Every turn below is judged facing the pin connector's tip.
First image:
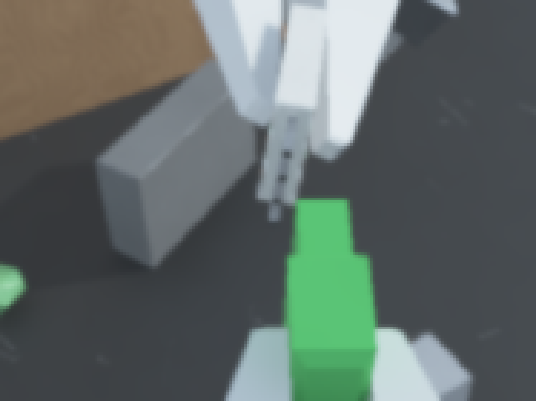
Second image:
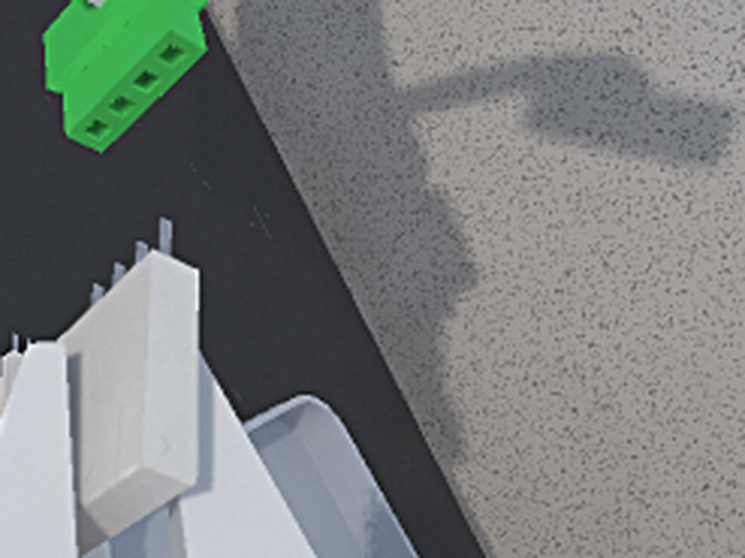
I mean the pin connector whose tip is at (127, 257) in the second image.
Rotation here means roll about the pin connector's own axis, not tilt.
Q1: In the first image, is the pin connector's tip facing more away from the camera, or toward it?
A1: toward

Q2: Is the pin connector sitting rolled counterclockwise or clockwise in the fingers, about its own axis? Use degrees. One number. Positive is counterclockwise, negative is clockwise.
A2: 29
